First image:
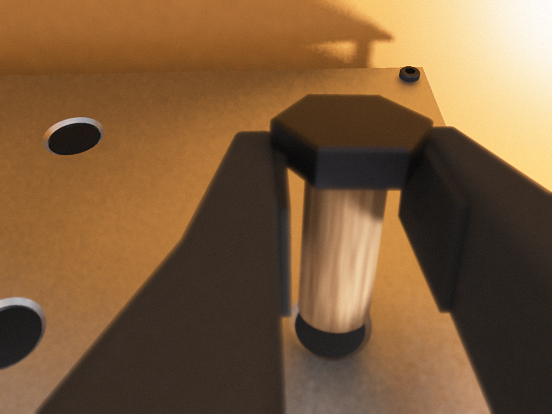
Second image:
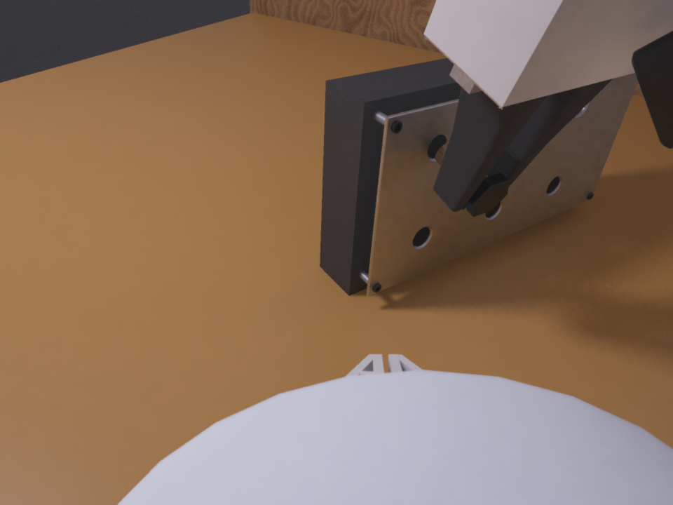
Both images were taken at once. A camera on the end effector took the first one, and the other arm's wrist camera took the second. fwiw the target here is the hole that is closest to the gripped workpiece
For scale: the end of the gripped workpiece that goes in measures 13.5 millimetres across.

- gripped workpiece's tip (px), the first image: [333, 307]
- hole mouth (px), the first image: [330, 322]
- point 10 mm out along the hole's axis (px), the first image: [334, 293]
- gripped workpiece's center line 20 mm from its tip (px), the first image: [342, 218]
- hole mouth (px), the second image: [438, 147]
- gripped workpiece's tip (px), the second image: [445, 151]
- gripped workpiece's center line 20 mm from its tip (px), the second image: [468, 176]
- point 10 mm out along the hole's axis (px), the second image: [451, 155]
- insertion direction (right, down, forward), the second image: [-0.56, -0.52, 0.64]
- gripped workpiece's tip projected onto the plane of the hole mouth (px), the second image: [438, 147]
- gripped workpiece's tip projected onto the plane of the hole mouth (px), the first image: [331, 322]
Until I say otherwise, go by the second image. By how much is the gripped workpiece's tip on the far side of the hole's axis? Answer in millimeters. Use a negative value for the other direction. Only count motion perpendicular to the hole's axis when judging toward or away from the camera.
-0.2
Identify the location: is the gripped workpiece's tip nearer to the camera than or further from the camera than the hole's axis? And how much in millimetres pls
0.2 mm nearer
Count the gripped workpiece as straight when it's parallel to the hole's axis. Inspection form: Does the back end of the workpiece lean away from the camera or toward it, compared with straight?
The back end leans 6.6° away from the camera.
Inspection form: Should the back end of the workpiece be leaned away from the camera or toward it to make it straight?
The back end should be leaned 6.6° toward the camera.
